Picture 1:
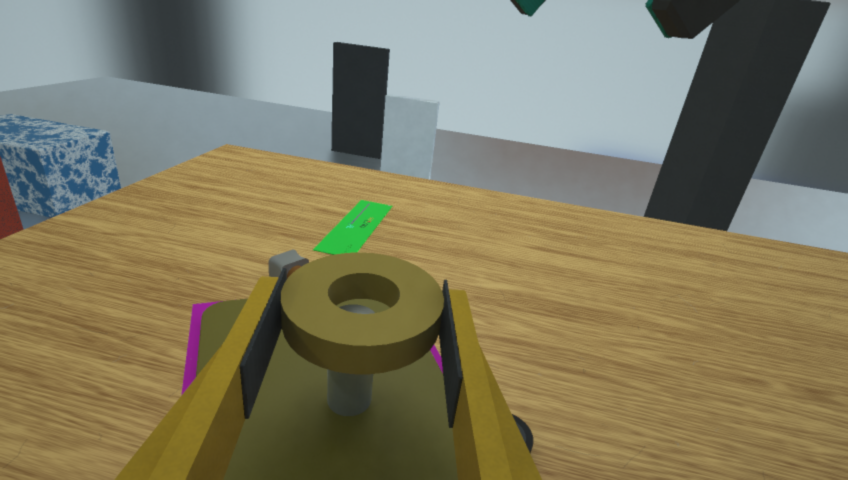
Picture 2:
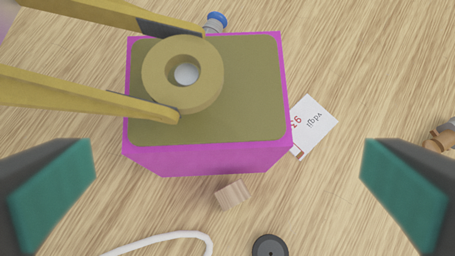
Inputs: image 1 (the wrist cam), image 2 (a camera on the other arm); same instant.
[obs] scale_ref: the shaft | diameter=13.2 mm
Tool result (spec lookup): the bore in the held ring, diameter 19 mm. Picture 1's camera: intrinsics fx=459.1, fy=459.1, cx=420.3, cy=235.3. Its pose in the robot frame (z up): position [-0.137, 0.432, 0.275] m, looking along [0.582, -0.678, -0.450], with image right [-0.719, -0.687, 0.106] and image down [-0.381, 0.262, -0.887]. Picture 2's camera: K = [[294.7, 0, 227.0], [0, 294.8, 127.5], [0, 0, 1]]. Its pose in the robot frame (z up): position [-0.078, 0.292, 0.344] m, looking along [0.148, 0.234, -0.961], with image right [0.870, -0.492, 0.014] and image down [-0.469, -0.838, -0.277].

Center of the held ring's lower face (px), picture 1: x=362, y=318
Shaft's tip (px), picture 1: x=353, y=318
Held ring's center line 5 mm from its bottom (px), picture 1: x=363, y=303
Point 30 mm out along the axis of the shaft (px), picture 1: x=358, y=219
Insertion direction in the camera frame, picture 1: [-0.11, 0.89, 0.45]
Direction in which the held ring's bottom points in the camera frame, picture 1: [-0.10, 0.89, 0.45]
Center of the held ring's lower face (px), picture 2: x=184, y=77
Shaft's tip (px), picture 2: x=186, y=73
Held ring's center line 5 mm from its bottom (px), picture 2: x=183, y=73
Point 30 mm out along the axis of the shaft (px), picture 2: x=178, y=43
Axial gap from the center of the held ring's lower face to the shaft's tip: 0 mm
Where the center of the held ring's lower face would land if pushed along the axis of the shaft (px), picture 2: x=184, y=78
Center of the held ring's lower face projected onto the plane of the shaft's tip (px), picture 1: x=362, y=319
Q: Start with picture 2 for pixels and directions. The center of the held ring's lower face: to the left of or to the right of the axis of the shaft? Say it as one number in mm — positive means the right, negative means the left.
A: -1
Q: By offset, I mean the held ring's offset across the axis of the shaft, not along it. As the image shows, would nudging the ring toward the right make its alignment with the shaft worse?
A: No
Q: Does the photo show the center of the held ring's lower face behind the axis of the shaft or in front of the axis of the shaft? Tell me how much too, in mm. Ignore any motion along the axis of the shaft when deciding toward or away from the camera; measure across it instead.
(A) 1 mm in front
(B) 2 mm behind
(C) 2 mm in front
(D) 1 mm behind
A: C
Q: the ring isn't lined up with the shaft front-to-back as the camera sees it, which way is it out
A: forward, toward the camera
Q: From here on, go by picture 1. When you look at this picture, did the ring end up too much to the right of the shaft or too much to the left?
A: right
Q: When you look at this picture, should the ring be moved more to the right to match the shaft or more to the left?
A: left
